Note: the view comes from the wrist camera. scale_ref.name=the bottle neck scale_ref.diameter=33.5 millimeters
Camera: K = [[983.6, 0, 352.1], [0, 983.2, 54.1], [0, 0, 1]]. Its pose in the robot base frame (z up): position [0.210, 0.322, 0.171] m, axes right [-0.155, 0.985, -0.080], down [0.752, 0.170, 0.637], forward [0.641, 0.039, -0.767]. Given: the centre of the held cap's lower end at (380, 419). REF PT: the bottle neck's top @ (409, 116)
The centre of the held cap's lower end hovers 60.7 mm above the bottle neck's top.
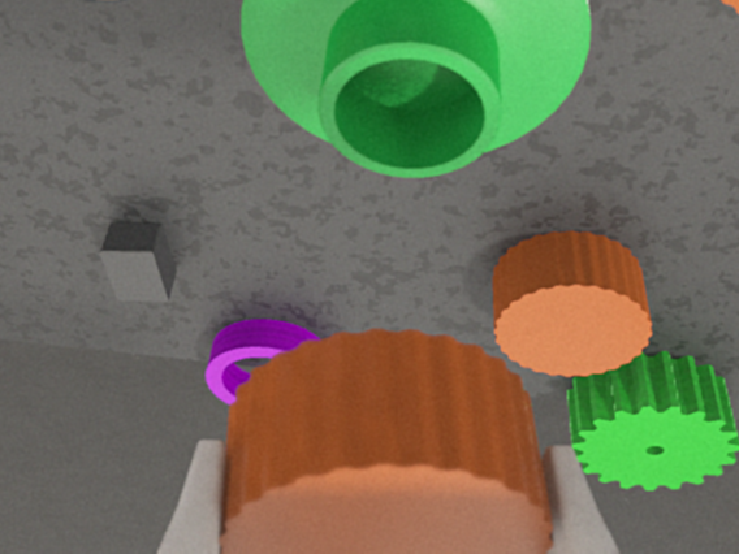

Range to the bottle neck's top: 17.9 cm
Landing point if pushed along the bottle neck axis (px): (399, 109)

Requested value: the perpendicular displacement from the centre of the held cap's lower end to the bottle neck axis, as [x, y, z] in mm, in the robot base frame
[1.4, 2.0, 0.0]

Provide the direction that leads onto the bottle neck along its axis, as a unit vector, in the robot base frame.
[0.00, 0.00, -1.00]

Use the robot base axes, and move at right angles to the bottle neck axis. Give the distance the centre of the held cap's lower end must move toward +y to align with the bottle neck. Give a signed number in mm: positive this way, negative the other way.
2.0

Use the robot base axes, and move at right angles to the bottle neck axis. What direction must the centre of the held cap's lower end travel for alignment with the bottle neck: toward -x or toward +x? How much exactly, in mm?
1.4 mm +x

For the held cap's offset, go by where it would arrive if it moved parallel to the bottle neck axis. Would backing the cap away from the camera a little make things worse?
No

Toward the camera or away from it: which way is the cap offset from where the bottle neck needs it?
Toward

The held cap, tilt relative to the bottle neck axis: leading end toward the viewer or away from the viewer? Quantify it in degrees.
1° away

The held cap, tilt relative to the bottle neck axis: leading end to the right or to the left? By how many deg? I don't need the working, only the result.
6° left

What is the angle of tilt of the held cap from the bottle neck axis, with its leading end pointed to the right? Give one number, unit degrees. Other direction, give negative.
-6

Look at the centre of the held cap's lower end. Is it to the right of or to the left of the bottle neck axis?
Left

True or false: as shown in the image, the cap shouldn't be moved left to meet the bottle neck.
True
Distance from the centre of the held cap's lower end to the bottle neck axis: 2.4 mm
